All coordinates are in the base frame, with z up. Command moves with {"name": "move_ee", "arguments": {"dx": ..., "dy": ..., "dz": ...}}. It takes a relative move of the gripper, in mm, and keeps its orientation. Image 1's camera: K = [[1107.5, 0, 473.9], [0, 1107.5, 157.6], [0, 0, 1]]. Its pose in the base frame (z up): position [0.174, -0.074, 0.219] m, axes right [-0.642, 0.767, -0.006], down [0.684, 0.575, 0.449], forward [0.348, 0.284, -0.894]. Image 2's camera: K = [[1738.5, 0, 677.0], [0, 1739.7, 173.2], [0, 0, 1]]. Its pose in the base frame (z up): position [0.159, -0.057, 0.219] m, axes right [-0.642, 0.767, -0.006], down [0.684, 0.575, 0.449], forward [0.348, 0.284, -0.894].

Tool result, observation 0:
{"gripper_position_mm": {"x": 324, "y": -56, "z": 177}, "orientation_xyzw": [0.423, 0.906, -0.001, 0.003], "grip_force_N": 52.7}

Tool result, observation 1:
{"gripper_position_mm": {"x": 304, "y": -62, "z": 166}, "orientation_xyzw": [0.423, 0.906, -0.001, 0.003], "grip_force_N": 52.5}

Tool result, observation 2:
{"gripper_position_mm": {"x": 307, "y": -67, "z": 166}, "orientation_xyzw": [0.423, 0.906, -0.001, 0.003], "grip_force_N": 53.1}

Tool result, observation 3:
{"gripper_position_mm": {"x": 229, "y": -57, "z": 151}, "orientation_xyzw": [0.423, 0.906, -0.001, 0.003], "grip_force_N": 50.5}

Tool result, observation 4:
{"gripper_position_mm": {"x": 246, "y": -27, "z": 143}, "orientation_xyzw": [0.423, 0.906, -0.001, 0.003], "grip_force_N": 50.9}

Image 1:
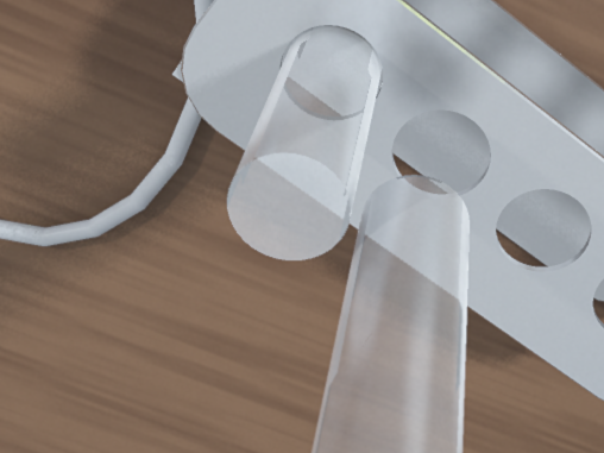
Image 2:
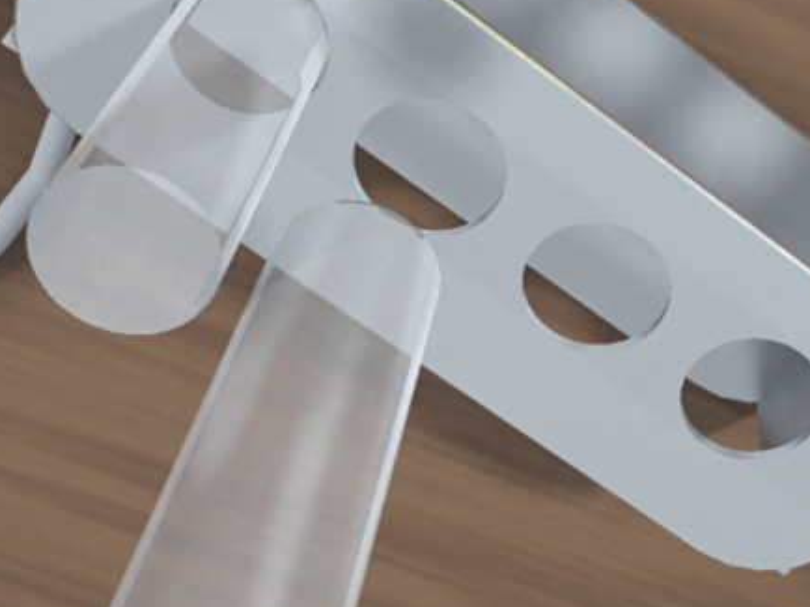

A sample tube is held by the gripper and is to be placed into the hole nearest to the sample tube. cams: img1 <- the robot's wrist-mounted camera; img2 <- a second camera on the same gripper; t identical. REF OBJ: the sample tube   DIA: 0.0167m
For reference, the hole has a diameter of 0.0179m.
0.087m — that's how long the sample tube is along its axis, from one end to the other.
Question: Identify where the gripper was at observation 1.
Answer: {"x": 304, "y": -62, "z": 166}
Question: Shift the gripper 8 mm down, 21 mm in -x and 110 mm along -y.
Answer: {"name": "move_ee", "arguments": {"dx": -21, "dy": -110, "dz": -8}}
